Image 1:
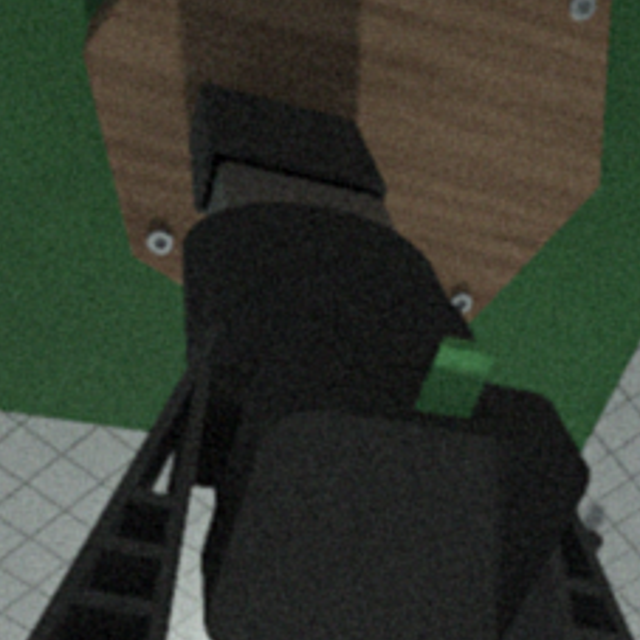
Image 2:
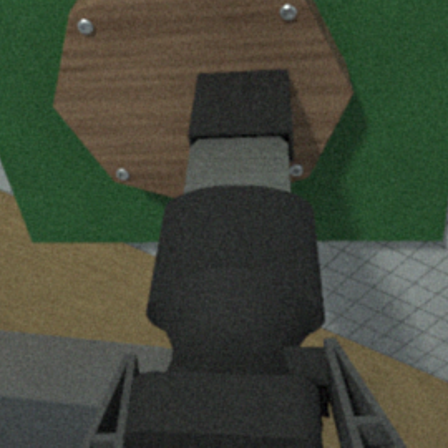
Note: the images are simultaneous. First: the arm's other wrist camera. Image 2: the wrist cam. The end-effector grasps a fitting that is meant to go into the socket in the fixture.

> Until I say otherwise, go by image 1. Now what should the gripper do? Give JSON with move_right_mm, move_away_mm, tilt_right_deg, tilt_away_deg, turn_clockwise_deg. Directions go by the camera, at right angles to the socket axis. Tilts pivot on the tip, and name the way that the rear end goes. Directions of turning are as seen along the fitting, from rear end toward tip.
{"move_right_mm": -0.3, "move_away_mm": -0.3, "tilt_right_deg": 0, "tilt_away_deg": 0, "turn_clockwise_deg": 0}
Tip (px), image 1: [294, 200]
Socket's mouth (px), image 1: [292, 199]
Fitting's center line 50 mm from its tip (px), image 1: [332, 334]
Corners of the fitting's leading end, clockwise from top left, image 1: [229, 162], [367, 195], [353, 235], [219, 205]
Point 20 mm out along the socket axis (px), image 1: [304, 245]
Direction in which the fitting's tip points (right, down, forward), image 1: [-0.18, -0.57, 0.80]
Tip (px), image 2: [240, 147]
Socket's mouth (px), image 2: [241, 147]
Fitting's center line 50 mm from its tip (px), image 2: [235, 272]
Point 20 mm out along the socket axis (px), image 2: [239, 190]
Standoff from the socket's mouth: 0.2 mm
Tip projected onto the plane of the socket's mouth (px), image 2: [240, 147]
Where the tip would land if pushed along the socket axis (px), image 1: [293, 200]
